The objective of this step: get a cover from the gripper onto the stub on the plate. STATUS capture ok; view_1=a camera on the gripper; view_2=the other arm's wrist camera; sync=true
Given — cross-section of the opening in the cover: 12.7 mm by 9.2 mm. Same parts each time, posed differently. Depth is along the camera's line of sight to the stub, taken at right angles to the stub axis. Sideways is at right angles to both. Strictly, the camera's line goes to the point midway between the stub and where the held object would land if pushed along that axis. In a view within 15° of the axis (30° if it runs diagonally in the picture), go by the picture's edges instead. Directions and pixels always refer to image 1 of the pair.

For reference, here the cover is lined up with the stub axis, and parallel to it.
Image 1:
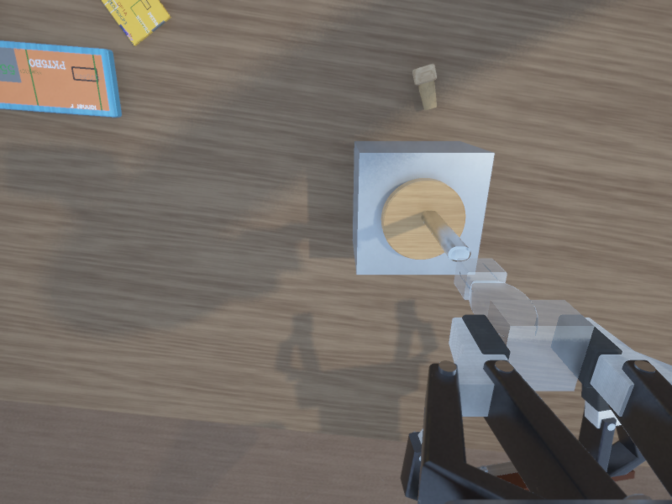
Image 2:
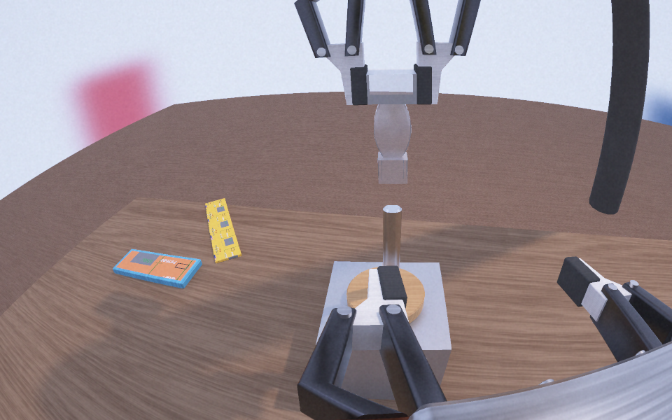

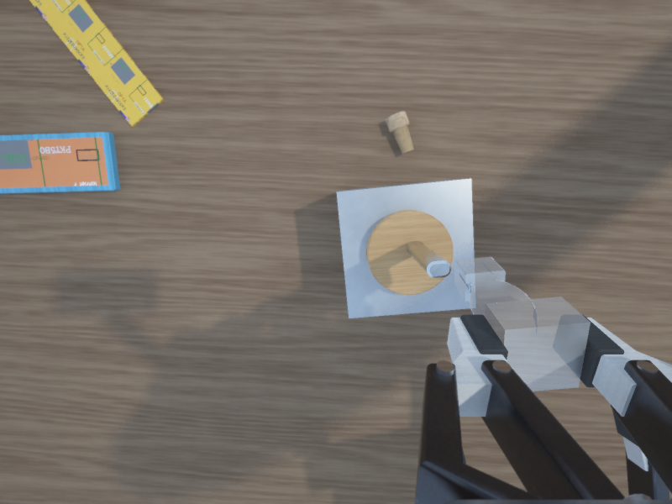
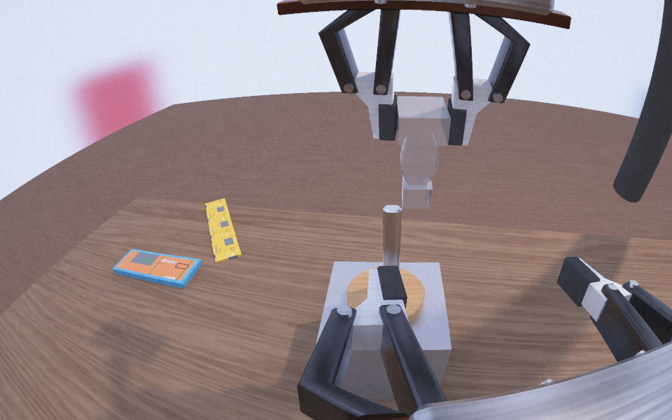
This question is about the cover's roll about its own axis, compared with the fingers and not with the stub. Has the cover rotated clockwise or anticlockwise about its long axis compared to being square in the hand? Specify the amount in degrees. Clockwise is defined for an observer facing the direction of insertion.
6 degrees anticlockwise
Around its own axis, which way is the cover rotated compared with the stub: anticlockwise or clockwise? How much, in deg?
0 degrees
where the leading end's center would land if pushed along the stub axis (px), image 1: (469, 268)

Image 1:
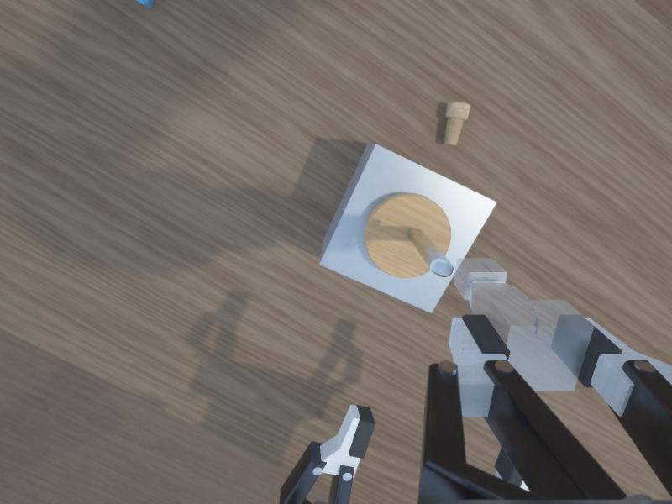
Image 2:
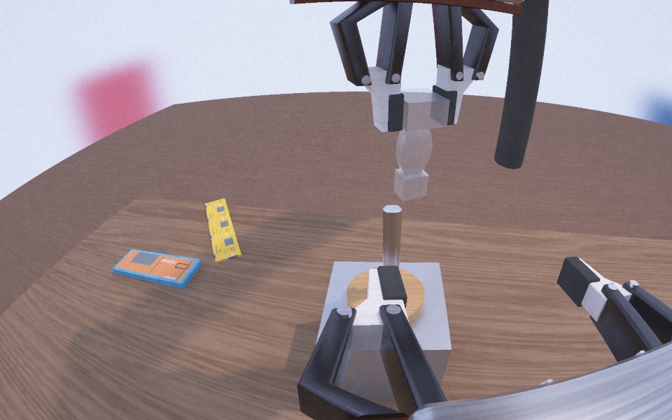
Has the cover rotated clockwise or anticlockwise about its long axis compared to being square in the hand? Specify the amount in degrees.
0 degrees
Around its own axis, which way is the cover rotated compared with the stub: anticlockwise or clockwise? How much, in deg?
25 degrees anticlockwise
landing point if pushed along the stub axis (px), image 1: (468, 266)

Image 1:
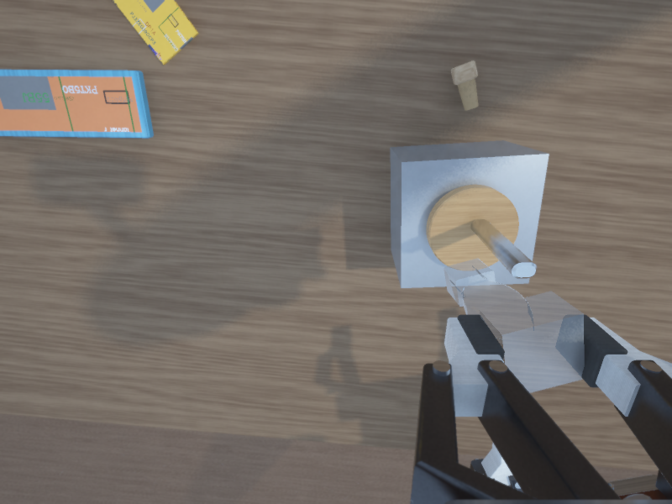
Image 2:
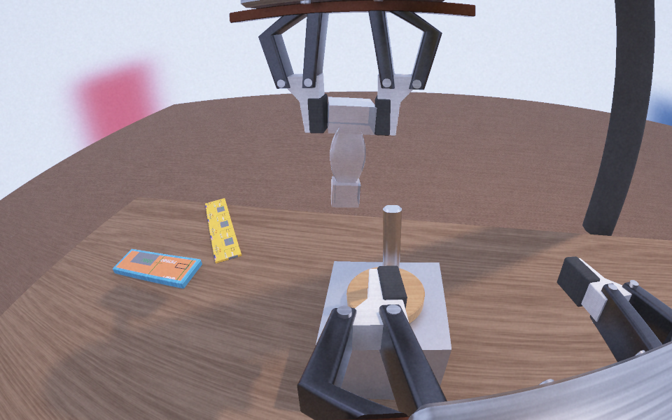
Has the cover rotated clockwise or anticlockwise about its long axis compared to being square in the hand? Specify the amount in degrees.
14 degrees anticlockwise
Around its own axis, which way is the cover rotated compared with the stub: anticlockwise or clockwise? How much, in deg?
11 degrees anticlockwise
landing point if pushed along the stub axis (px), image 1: (461, 272)

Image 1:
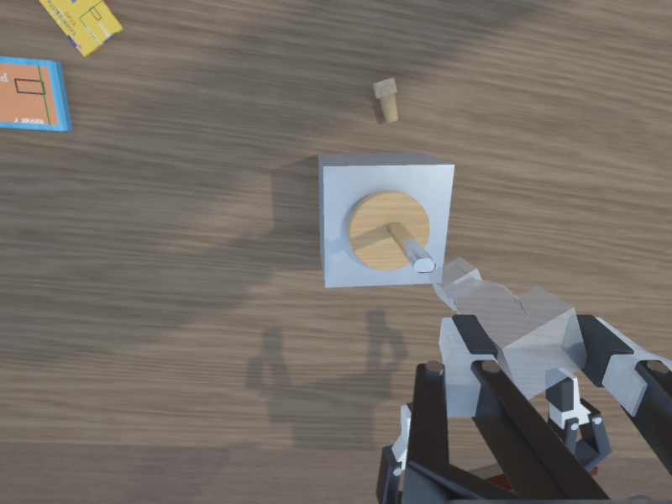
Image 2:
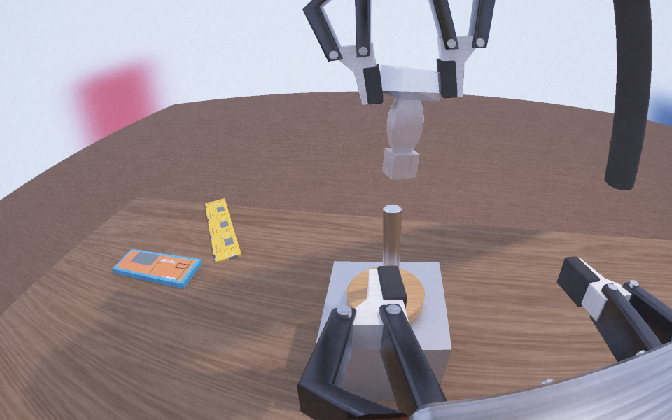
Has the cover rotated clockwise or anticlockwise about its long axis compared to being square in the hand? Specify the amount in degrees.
28 degrees anticlockwise
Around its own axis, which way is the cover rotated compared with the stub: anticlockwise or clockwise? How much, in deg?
27 degrees anticlockwise
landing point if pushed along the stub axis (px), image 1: (433, 259)

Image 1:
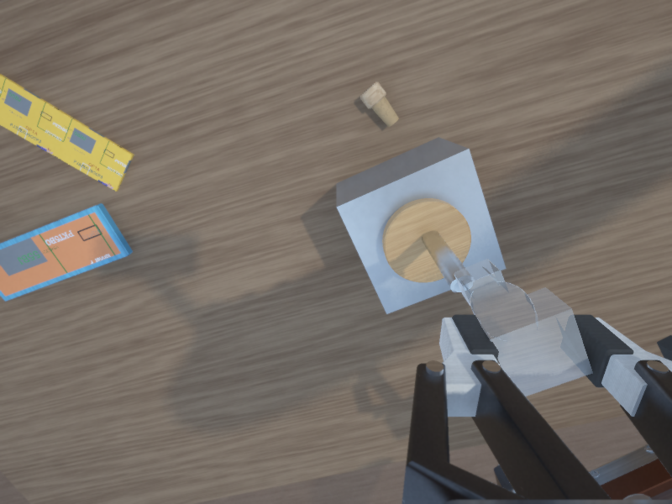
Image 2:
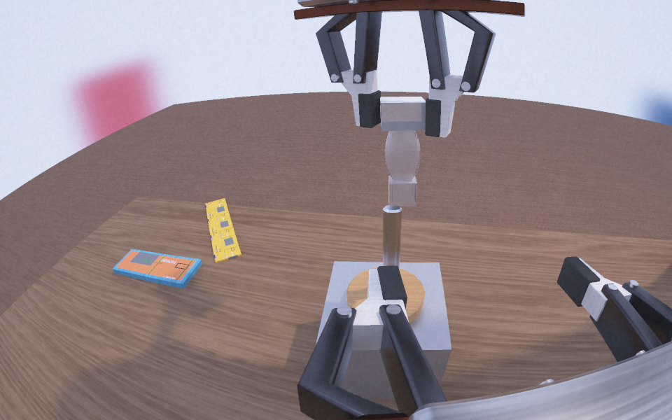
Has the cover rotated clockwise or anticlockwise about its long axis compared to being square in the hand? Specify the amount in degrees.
26 degrees anticlockwise
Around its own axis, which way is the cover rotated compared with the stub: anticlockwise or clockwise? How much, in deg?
2 degrees anticlockwise
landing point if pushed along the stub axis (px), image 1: (473, 275)
